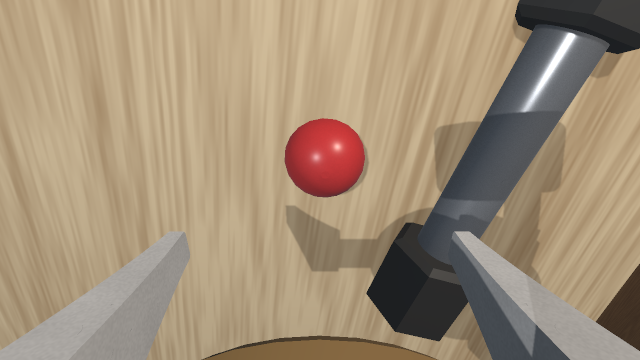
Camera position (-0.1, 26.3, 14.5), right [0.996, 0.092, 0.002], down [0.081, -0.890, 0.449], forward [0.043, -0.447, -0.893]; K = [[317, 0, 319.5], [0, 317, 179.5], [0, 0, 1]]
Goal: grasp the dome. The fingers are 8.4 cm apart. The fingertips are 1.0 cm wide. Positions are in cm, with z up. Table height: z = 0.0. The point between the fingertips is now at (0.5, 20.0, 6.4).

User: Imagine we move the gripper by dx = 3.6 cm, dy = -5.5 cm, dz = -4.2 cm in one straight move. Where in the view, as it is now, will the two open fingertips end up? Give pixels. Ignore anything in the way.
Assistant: (297, 283) and (459, 283)

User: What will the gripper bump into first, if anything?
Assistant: The dumbbell

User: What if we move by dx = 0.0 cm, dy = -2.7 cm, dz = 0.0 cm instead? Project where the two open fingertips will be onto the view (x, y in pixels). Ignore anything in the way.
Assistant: (195, 304) and (429, 304)

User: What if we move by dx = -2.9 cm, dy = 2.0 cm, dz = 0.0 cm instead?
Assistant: (79, 179) and (371, 179)

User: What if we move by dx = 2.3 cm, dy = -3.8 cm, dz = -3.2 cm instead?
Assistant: (271, 269) and (451, 269)
